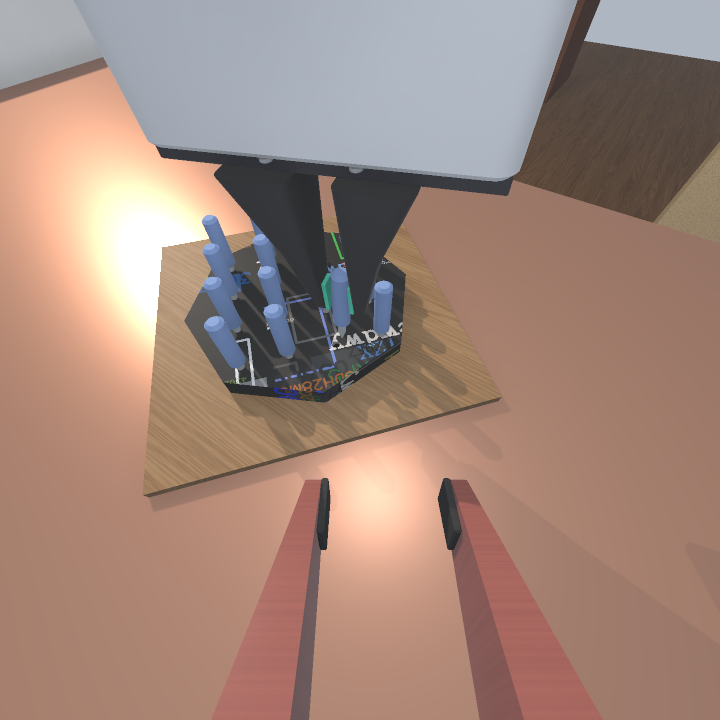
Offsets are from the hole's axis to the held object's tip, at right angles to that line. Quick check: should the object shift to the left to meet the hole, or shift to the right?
It should shift to the left.
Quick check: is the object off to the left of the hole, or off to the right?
It's off to the right.
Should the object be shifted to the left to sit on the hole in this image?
Yes
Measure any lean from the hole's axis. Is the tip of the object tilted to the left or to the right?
The tip is tilted to the left.
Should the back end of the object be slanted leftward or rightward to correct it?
It should be slanted leftward.
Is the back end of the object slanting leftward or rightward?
It slants rightward.
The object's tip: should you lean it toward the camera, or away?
toward
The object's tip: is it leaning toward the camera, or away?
away
